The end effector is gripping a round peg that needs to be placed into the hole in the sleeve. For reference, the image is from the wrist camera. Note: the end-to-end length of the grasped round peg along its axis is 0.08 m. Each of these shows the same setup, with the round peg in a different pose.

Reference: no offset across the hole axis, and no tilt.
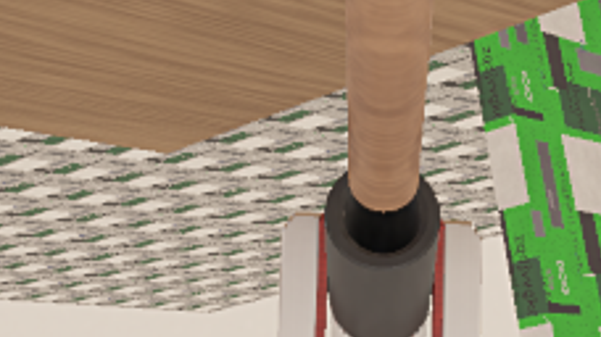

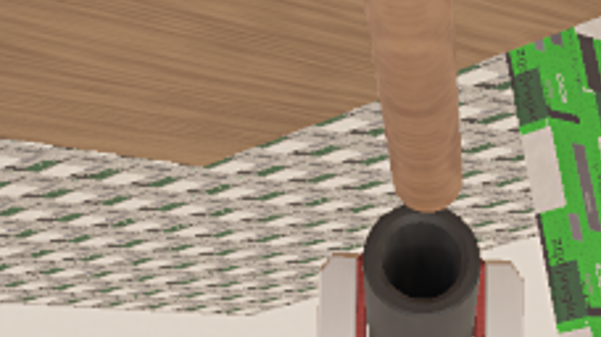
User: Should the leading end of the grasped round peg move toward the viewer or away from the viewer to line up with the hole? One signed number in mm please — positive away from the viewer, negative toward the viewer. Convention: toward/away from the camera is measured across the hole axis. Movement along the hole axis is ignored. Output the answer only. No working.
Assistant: -5.6
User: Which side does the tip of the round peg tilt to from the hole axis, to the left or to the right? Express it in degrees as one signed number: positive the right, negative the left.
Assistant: 3
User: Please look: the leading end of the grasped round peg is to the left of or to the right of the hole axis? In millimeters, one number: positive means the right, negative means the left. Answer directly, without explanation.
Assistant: 0.5
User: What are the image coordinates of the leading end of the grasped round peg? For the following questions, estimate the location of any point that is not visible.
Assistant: (427, 181)
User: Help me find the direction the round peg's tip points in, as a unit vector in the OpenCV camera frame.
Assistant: [0.13, 0.57, 0.81]
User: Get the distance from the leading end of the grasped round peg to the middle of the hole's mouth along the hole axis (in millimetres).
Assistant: 11.2

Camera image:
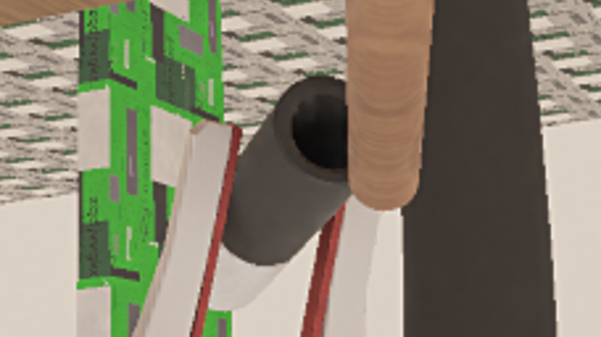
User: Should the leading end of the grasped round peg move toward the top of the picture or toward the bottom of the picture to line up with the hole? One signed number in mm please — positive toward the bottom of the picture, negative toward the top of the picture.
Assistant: -7.5
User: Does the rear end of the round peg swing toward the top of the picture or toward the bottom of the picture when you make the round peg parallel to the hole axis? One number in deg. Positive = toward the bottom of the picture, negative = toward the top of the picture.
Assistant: 1
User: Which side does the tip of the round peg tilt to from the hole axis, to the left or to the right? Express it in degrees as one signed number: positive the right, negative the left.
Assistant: 19
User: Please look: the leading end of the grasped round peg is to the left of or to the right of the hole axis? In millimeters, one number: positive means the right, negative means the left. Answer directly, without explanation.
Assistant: 5.5
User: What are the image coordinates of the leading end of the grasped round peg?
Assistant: (383, 180)
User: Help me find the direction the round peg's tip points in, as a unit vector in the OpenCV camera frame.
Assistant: [0.05, 0.57, 0.82]
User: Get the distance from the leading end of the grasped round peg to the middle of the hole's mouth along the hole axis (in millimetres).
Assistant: 3.3

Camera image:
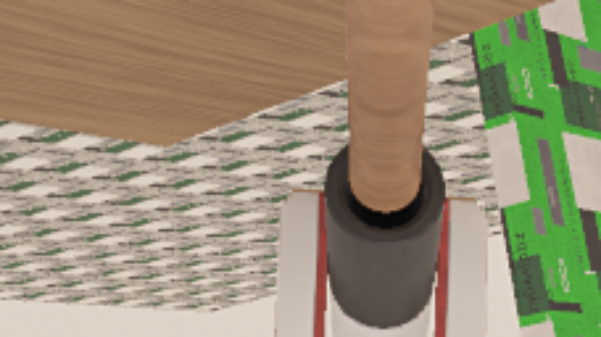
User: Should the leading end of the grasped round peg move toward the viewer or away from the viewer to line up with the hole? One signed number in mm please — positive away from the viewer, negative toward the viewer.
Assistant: 0.0
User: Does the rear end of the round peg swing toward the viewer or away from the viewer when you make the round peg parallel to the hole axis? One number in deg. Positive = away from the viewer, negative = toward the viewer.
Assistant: 0
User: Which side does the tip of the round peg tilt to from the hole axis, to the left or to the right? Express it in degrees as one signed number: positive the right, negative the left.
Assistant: 0
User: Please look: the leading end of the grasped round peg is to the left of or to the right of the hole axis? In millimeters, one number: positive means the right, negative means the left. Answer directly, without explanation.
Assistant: 0.0
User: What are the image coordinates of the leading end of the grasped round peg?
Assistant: (384, 181)
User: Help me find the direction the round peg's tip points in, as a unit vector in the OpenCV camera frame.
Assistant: [0.05, 0.57, 0.82]
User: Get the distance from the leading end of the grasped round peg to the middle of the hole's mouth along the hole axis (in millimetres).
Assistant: 2.0

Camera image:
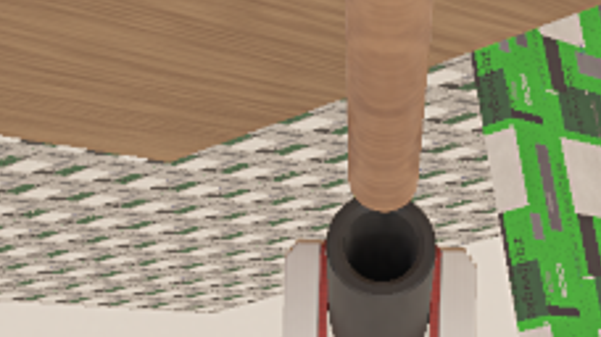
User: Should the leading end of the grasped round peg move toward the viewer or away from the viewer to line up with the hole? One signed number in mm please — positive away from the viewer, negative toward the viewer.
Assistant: 0.1
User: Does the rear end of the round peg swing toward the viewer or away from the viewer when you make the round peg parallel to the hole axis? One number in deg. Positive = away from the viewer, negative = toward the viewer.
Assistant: 0
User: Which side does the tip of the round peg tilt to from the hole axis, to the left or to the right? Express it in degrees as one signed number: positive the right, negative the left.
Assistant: 0
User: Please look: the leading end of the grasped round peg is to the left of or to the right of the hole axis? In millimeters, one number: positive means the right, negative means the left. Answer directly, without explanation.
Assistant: 0.0
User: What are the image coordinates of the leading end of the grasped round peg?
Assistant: (383, 181)
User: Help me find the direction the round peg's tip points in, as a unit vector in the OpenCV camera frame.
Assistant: [0.05, 0.57, 0.82]
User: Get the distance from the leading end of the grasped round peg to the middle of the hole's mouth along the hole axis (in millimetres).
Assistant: 21.8

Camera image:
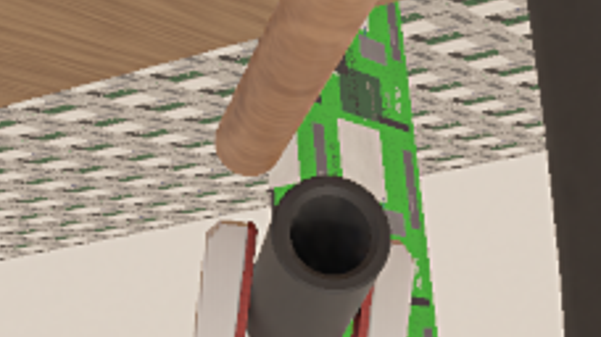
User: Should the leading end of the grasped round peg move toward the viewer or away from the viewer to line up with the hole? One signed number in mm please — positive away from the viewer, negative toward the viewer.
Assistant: -5.4
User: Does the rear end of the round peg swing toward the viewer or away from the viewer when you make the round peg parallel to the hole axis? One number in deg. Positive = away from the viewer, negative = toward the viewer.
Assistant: 1
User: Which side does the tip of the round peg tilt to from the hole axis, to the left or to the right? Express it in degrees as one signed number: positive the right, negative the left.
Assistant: -5
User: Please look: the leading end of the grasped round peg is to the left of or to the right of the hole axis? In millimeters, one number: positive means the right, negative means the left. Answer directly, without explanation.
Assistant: -13.4
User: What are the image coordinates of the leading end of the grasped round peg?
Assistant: (247, 145)
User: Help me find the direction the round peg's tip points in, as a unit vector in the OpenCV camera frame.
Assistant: [-0.20, 0.50, 0.84]
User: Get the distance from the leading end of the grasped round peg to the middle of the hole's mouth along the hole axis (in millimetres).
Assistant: 2.4
